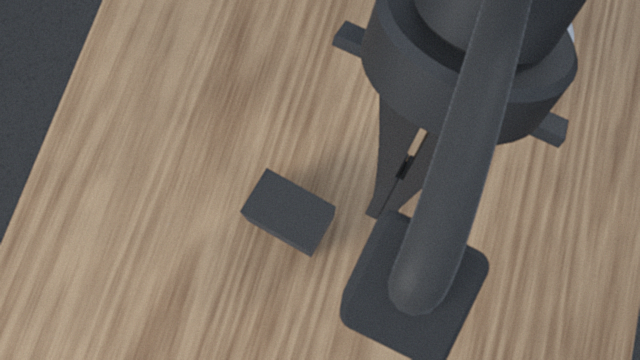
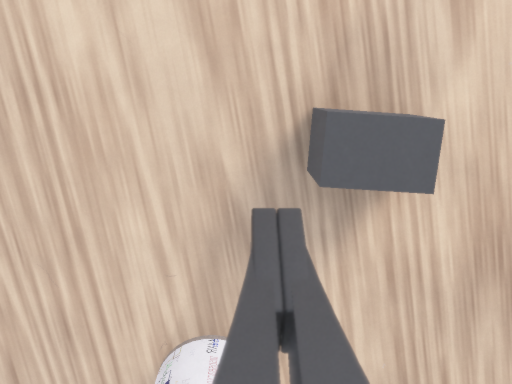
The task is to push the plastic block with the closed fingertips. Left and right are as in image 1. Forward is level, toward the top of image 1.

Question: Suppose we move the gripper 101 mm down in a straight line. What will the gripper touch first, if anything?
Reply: Nothing
